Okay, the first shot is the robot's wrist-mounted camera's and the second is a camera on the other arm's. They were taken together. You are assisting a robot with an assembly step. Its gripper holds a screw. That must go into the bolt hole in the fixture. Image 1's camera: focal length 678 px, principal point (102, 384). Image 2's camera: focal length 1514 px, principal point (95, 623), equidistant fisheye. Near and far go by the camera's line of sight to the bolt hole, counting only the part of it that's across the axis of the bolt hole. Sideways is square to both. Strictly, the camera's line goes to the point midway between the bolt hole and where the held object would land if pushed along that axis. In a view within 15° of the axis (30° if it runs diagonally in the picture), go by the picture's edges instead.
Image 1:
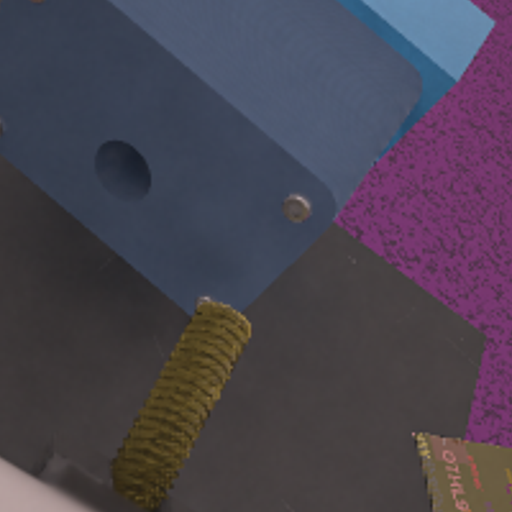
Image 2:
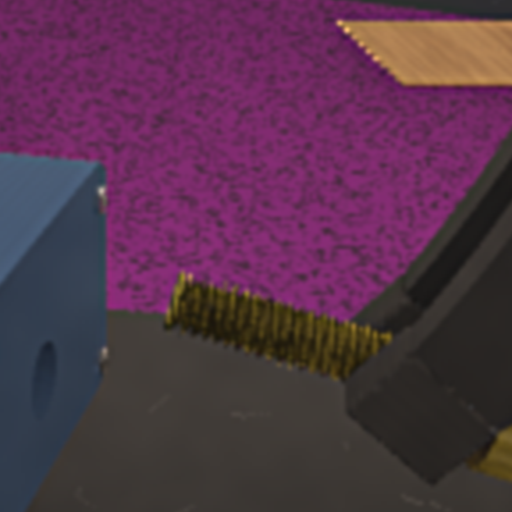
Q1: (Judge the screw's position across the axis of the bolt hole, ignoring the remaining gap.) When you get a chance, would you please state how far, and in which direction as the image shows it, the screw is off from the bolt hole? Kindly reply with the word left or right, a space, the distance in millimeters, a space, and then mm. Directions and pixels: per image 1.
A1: right 29 mm
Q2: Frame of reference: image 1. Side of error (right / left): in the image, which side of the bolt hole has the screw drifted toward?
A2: Right
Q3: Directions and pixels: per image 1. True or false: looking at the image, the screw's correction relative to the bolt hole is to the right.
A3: False
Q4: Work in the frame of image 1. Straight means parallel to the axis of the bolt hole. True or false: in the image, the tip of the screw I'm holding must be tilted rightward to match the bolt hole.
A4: True
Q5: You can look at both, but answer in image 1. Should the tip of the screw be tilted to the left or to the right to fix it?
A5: The tip should be tilted to the right.
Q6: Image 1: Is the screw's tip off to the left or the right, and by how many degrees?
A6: The left, 10.6°
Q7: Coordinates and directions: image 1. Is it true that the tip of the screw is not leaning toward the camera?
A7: No
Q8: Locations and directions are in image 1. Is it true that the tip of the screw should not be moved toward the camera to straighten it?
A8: Yes
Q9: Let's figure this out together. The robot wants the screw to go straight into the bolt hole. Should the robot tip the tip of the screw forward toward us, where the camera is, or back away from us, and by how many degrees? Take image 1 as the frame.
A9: Back away from us, 13.8 degrees.
